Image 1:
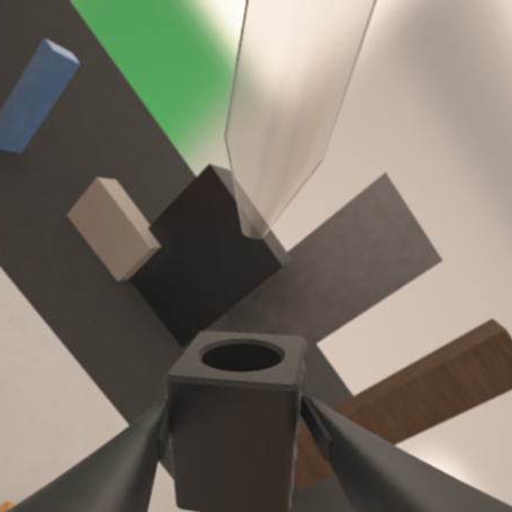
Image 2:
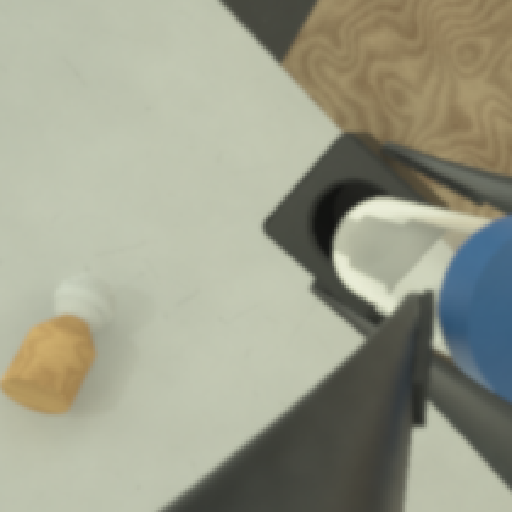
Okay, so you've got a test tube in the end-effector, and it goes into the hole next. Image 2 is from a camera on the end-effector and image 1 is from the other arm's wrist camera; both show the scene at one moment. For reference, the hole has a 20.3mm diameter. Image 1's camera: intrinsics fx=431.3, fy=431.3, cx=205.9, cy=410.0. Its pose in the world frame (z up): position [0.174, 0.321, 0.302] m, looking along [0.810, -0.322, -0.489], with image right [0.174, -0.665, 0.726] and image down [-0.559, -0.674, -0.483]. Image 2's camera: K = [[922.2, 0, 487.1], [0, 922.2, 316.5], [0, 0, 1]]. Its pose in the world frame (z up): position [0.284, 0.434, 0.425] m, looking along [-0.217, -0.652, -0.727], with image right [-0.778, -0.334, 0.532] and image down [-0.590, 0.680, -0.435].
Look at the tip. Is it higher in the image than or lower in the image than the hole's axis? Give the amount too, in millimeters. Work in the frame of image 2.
Higher, 0.1 mm
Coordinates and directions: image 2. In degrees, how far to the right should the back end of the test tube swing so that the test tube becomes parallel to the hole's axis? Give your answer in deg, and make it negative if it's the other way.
-22
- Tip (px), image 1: (253, 233)
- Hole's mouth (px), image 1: (241, 353)
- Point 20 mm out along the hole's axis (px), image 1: (241, 273)
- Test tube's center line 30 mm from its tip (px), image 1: (296, 57)
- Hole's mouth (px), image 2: (354, 226)
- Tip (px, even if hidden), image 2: (358, 240)
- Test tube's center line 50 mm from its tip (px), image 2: (448, 275)
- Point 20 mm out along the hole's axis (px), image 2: (343, 236)
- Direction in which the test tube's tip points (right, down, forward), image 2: [-0.40, -0.18, 0.90]
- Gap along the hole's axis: 29.2 mm
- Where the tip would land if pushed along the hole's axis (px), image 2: (373, 225)
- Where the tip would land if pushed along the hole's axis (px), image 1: (250, 359)
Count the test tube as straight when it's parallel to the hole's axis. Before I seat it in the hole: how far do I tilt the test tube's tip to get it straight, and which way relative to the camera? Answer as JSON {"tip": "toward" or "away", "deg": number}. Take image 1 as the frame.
{"tip": "toward", "deg": 19}
